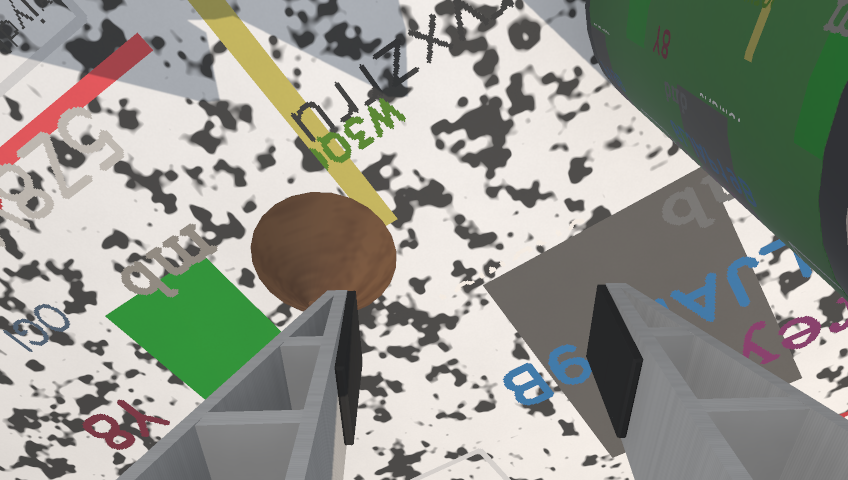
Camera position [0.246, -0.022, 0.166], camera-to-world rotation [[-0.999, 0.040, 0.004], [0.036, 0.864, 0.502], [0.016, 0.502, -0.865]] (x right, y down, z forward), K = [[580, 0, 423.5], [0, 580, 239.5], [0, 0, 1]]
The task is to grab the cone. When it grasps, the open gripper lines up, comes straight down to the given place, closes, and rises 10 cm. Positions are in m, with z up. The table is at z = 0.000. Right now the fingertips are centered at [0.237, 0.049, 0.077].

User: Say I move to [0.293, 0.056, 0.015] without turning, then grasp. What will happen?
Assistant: The fingers miss it, and close on air.

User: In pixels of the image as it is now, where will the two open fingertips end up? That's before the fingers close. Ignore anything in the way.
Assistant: [186, 222] and [340, 218]

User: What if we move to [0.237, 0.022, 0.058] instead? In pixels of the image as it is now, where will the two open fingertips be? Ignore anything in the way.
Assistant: [354, 163] and [580, 157]

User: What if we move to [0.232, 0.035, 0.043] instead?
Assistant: [387, 186] and [581, 181]

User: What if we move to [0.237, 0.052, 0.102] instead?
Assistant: [349, 444] and [630, 437]

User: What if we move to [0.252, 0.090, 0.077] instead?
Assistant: [308, 471] and [503, 466]
